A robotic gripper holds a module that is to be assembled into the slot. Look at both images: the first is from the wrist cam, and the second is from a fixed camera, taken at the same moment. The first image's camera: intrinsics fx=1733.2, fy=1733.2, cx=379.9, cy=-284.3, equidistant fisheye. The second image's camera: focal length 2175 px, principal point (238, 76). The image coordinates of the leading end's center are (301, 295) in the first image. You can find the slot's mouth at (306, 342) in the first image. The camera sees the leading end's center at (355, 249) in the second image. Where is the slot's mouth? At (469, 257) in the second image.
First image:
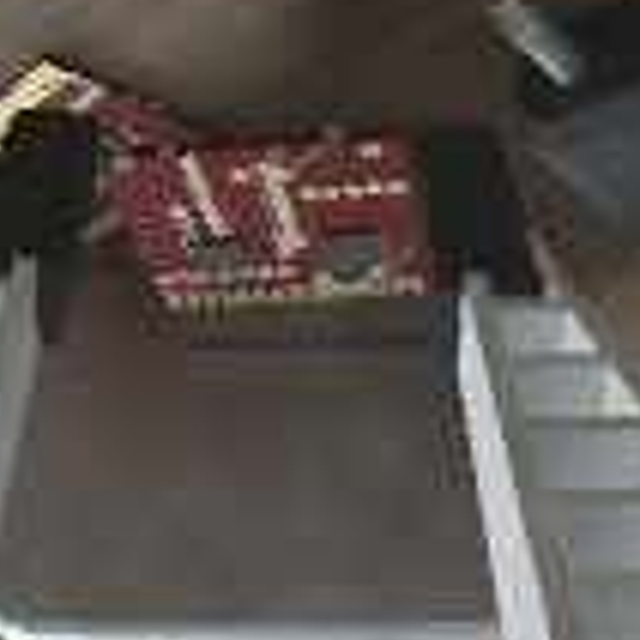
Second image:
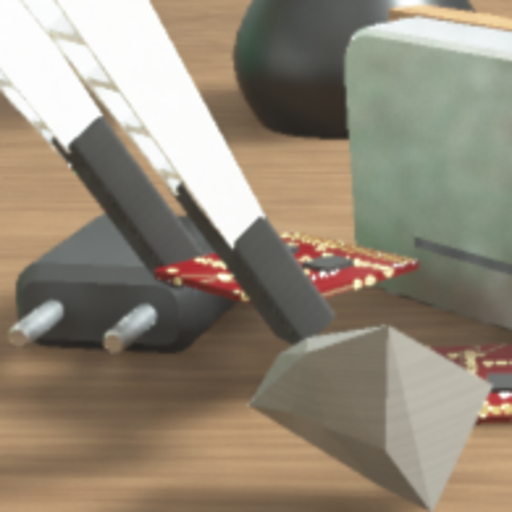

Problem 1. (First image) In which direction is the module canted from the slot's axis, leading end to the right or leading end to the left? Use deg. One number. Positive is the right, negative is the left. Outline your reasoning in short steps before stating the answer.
Leading end at (301, 295)
30 mm back along its center line: (252, 168)
If it were straight, that would be at (284, 155)
The difference has a component of 33.3 px to the left
At about 9.75 px/mm, that's 33.3 / 9.75 = 3.4 mm
Its back end leans asin(3.4 / 30) = 7° that way, so its leading end points to the right
Answer: 7
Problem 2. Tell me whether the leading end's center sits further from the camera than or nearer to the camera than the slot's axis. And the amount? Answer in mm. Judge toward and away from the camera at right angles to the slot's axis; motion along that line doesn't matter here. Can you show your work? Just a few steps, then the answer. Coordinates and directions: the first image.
The first image: leading end at (301, 295), slot at (306, 342)
The second image: leading end at (355, 249), slot at (469, 257)
Let g be the gap along the axis, d the offset away from the first image's camera, and s the offset to the right in the first image
s ≈ 0.1 mm
In the first image it looks 5.6 mm out along the axis: 0.47 g + 0.88 d = 5.6
In the second image it looks 19.2 mm out along the axis: 0.77 g + 0.17 d + 0.61 s = 19.2
Solving: g = 26.6 mm, d = -7.8 mm
Answer: nearer, 7.8 mm
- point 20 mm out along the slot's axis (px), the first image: (297, 268)
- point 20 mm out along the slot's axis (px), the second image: (389, 282)
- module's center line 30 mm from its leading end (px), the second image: (234, 284)
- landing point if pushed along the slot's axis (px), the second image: (464, 217)
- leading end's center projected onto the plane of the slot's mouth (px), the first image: (314, 393)
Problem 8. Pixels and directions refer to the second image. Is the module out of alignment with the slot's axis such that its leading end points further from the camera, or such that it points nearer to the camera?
further
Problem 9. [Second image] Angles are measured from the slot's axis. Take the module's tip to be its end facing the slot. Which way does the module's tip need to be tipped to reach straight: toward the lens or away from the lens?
Toward the lens, by 7°.
